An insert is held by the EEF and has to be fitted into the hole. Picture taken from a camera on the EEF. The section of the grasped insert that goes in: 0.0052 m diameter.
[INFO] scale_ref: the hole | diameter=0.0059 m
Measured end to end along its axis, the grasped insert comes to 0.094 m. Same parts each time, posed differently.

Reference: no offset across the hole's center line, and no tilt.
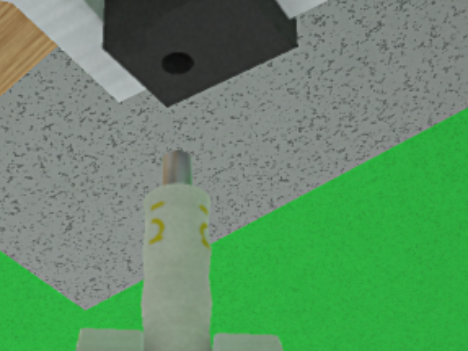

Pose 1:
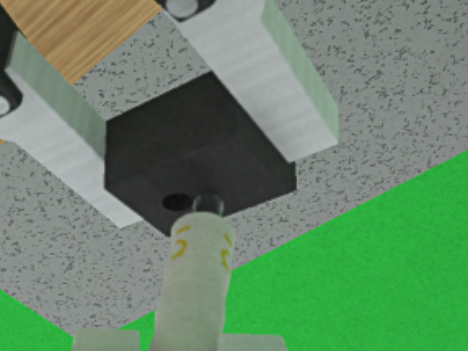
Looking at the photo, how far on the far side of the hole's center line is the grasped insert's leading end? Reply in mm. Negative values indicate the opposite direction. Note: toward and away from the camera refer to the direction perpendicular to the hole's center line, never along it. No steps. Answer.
-1.9
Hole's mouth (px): (177, 202)
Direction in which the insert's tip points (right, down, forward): [0.21, -0.74, 0.64]

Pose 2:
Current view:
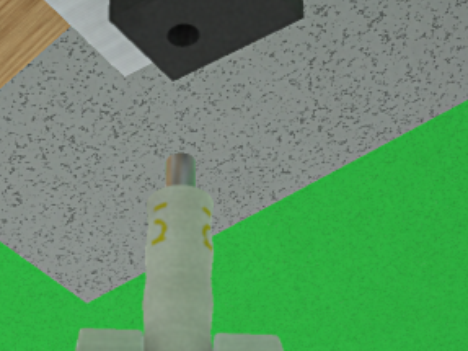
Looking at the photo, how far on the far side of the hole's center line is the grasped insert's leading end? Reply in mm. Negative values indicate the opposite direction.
2.6
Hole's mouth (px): (183, 35)
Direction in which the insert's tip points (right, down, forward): [0.08, -0.89, 0.44]

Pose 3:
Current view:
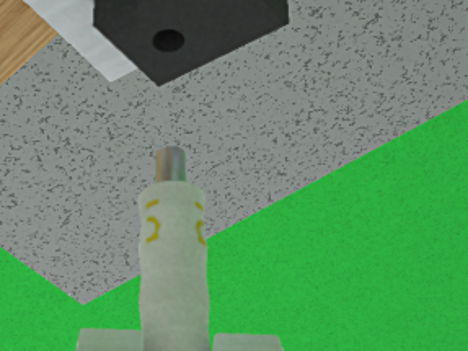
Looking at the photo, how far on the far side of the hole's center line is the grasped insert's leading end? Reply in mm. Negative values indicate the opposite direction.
1.2
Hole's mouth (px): (168, 40)
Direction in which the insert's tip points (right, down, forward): [0.03, -0.92, 0.40]

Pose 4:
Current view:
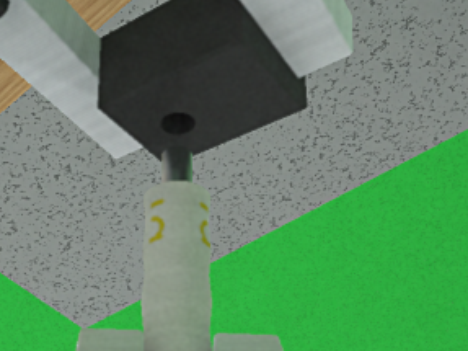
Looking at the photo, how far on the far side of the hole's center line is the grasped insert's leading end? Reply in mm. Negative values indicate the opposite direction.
3.4
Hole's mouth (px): (177, 123)
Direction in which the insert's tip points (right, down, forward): [0.06, -0.92, 0.40]

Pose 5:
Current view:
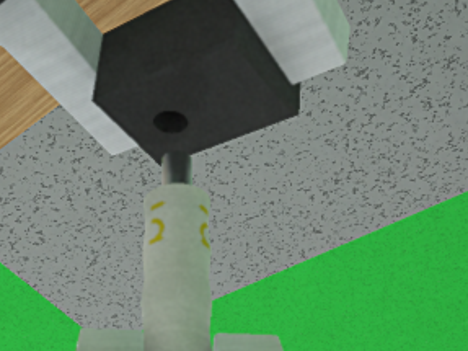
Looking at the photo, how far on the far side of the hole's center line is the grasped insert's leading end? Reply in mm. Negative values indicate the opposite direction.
3.8
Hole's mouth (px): (170, 122)
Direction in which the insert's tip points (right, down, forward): [0.06, -0.90, 0.43]

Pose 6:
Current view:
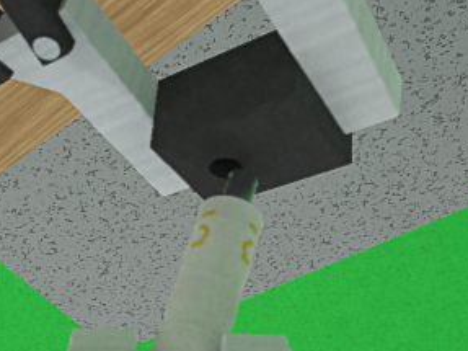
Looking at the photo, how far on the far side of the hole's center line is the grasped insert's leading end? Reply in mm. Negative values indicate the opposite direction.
-1.4
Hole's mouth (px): (225, 168)
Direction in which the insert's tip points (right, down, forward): [0.33, -0.82, 0.46]

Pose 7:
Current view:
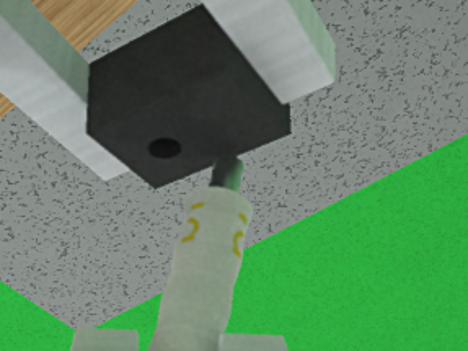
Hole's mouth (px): (164, 148)
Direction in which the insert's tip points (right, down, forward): [0.27, -0.87, 0.41]
